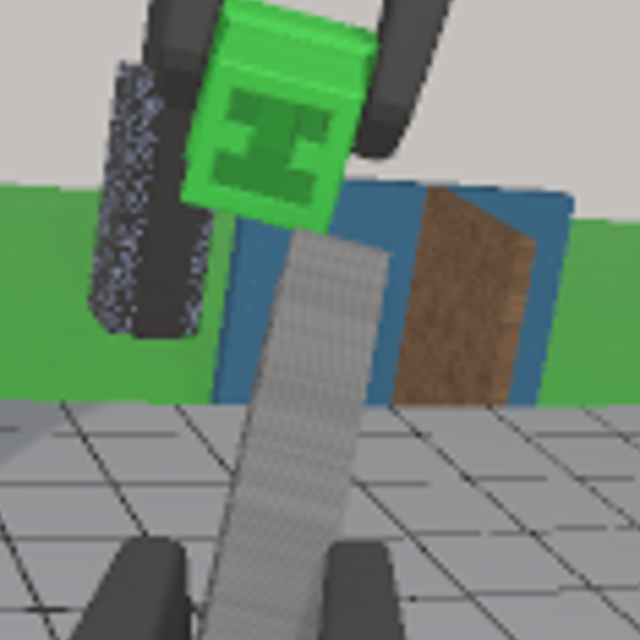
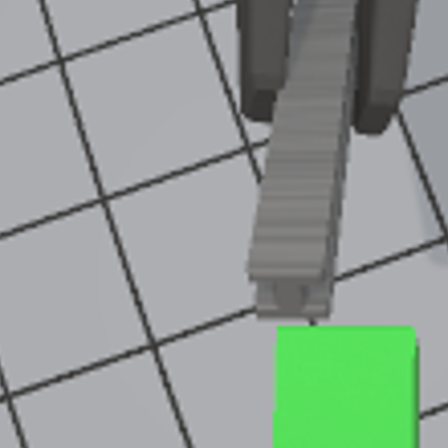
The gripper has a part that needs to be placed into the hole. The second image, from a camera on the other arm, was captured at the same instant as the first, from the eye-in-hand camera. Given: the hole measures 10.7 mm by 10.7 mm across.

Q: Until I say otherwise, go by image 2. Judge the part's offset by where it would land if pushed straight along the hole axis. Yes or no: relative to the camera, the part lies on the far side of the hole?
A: Yes
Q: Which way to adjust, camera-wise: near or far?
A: Near.
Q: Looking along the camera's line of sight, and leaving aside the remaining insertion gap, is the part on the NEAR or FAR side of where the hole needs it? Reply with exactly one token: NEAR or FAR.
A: FAR
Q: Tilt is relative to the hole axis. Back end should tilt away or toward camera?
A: toward
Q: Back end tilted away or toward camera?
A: away
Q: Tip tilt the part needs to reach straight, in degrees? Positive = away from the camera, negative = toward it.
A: +30°
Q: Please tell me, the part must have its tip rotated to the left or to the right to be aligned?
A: To the right.
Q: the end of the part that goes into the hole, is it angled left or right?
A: left
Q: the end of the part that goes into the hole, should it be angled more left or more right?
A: right
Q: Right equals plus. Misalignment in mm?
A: -8.3 mm
